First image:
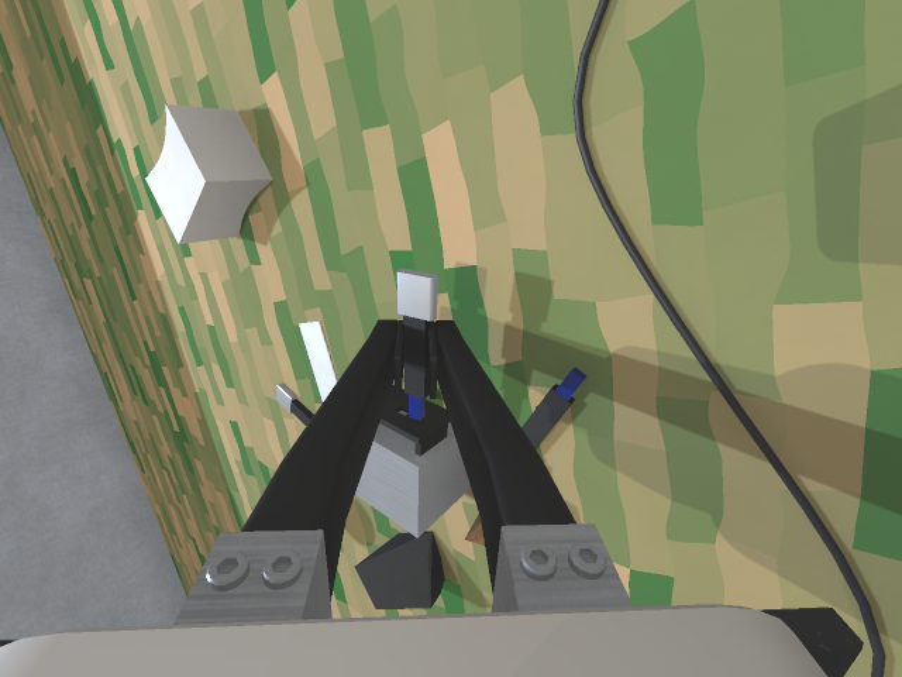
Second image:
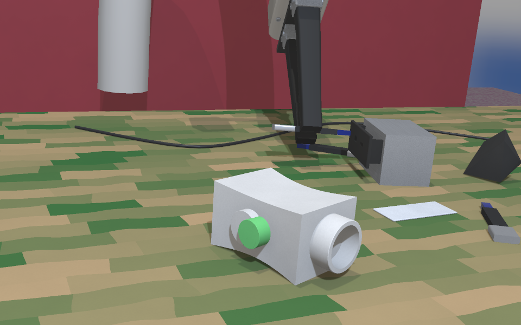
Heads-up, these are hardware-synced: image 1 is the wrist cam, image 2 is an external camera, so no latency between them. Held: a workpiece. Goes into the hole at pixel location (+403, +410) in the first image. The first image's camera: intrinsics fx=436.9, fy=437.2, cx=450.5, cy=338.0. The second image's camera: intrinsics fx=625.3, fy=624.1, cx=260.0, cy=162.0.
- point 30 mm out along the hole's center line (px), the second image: (319, 137)
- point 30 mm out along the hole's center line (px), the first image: (402, 350)
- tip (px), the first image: (416, 416)
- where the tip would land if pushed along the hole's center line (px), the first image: (416, 421)
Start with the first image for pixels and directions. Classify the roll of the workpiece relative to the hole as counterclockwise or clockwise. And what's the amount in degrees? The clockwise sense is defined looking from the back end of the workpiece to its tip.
Unclear from this view: somewhere between 16.0 degrees clockwise and 22.0 degrees counterclockwise. A closer look or another angle would help.
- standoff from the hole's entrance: 3 mm
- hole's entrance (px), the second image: (355, 138)
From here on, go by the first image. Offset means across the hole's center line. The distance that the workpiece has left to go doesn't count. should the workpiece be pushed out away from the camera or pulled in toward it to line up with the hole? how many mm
pushed out away from the camera, 8 mm
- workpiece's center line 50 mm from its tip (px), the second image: (290, 128)
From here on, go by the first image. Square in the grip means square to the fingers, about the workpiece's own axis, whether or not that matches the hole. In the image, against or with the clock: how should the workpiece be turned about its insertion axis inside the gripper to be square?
against the clock
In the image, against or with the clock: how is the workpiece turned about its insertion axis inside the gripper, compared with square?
with the clock
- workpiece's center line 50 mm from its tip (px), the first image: (417, 309)
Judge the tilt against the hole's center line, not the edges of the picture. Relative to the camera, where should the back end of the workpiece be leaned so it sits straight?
Away from the camera
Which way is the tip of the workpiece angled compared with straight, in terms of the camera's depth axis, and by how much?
Away from the camera, 2.2°
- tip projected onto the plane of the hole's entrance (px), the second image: (352, 133)
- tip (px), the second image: (349, 133)
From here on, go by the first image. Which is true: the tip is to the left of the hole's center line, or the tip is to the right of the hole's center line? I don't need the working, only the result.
right
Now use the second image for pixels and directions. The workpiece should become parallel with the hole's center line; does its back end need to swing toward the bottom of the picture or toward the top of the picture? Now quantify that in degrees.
down, 2.2 degrees
